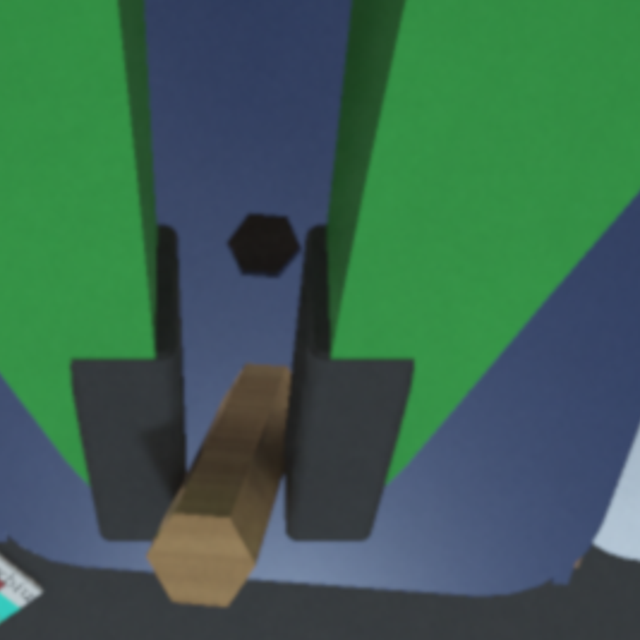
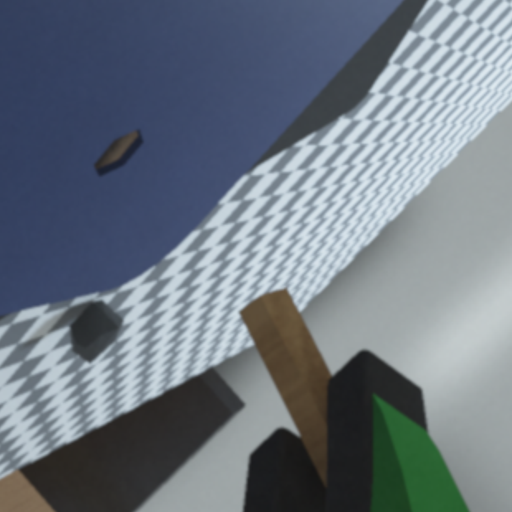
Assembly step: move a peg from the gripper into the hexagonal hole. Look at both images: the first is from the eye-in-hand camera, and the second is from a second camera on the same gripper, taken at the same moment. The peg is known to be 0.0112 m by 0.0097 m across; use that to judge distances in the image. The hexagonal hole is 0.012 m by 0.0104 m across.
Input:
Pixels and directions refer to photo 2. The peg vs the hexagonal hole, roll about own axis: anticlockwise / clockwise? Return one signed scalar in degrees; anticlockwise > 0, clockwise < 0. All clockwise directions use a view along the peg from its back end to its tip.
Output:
5
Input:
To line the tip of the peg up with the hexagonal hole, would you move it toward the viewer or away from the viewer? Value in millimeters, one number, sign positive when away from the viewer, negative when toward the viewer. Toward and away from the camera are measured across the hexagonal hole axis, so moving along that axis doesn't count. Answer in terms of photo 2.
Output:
-4.3
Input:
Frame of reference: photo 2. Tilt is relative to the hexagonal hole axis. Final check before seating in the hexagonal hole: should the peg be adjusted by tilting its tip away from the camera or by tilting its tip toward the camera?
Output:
It should be adjusted by tilting its tip 9° toward the camera.
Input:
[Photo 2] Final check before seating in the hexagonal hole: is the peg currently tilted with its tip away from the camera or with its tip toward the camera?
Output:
It is tilted with its tip 9° away from the camera.
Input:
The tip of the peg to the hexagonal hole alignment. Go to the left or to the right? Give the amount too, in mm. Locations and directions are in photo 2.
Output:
left, 1.4 mm
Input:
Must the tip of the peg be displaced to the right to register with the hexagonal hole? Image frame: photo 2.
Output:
no
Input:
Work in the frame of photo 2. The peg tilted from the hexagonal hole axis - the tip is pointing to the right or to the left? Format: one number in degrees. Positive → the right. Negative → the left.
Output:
14
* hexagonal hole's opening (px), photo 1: (264,246)
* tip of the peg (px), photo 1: (264,399)
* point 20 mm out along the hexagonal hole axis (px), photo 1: (267,309)
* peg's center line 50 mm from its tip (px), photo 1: (206,546)
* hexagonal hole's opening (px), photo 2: (119,153)
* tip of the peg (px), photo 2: (264,303)
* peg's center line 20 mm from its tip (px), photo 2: (313,400)
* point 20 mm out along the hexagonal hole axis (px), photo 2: (193,235)
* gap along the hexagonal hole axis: 36.9 mm
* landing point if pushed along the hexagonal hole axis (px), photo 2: (131,155)
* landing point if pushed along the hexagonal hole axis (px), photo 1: (258,272)
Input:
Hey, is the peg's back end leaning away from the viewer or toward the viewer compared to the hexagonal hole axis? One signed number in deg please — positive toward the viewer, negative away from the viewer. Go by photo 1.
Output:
15
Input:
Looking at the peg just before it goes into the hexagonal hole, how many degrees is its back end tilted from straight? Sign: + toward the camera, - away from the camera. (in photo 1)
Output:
+15°
